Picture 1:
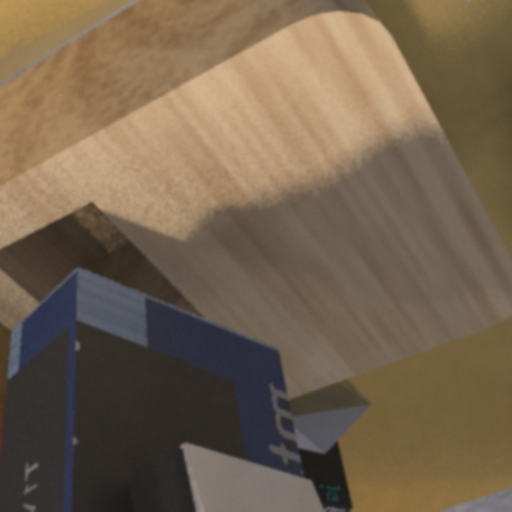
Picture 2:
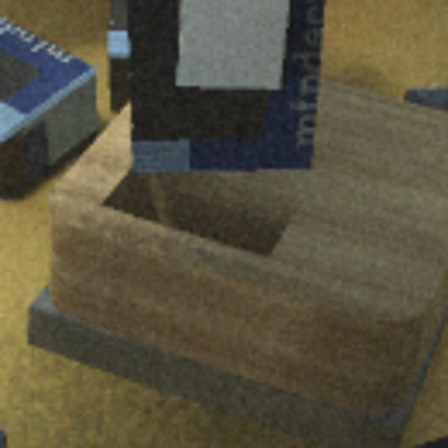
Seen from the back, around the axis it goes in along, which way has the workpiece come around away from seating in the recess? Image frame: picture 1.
Counterclockwise
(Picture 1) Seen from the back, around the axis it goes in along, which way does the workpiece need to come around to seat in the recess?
Clockwise
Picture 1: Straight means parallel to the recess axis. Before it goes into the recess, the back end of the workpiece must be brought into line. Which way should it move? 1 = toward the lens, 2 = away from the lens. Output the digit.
1
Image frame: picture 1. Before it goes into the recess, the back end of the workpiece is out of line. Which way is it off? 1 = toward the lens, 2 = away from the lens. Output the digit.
2
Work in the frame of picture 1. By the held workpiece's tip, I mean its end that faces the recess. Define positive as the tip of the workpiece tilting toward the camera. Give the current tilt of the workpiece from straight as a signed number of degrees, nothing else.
3
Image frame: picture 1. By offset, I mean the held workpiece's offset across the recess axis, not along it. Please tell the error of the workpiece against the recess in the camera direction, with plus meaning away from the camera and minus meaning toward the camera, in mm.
-2.4 mm
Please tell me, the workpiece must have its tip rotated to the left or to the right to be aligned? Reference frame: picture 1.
To the left.
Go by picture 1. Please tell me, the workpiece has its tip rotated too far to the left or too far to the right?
Too far to the right.
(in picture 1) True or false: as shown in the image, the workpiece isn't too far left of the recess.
True
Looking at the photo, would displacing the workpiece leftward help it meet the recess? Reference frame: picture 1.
Yes
